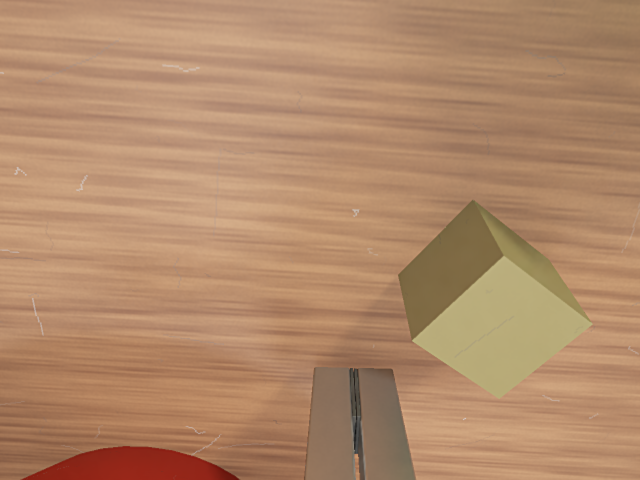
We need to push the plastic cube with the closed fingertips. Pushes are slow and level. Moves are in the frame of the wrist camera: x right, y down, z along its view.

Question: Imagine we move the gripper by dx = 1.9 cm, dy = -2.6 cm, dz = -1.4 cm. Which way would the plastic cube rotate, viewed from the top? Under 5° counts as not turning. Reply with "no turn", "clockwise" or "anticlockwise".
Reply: clockwise

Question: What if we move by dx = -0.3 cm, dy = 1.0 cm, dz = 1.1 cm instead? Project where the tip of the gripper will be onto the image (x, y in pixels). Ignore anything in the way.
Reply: [340, 411]
